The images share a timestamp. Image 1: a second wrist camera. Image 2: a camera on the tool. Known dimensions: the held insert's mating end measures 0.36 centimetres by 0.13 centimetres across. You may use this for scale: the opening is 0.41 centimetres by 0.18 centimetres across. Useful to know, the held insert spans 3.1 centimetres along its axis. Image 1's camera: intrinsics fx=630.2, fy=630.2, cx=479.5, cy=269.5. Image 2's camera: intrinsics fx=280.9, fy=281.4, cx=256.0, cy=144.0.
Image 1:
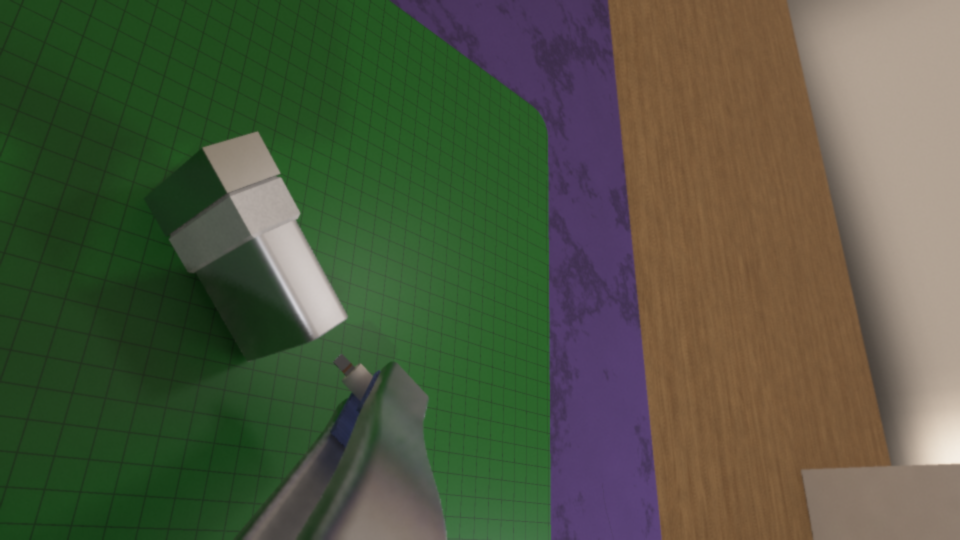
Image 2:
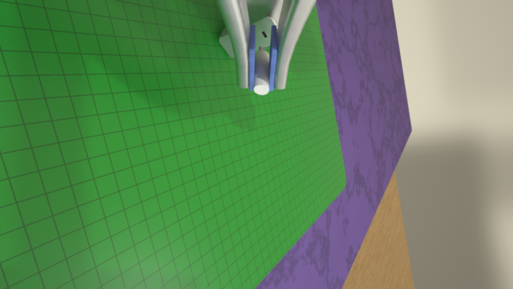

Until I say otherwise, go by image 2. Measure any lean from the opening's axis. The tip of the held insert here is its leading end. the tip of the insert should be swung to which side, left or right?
right

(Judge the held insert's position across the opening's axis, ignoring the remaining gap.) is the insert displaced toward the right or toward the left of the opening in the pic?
toward the right

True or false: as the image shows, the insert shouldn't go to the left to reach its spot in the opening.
False
